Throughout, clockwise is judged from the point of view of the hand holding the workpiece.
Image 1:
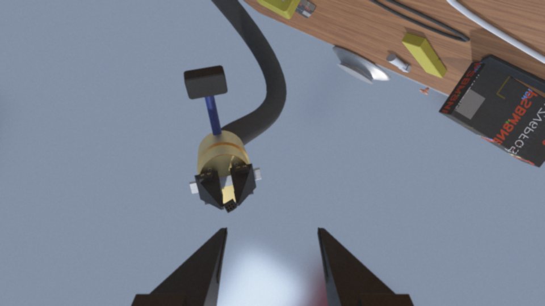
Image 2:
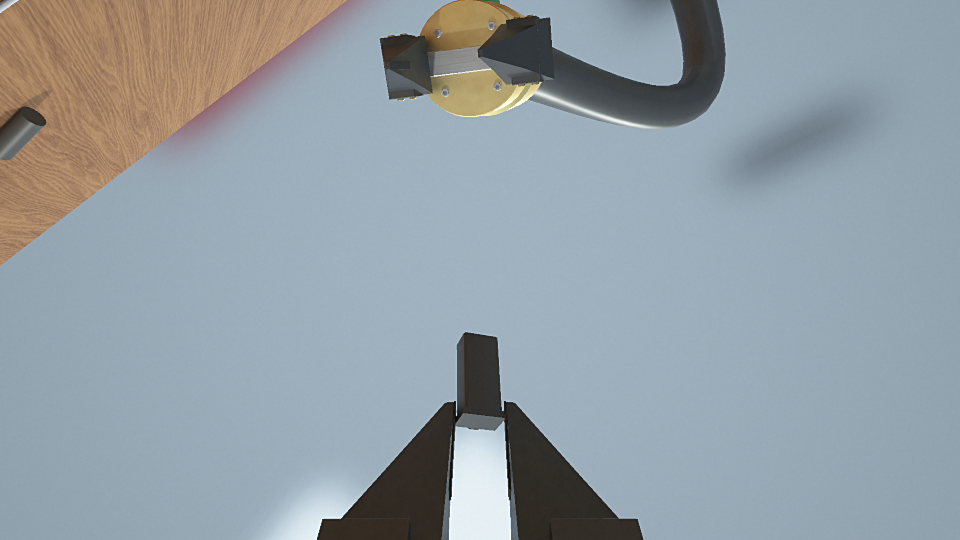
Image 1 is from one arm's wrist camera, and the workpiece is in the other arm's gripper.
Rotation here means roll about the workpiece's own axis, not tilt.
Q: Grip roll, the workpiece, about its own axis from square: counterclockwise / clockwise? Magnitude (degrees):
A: Clockwise, 19 degrees
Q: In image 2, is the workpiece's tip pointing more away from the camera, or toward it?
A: Away
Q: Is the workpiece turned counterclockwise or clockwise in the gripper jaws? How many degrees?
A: Clockwise, 19 degrees
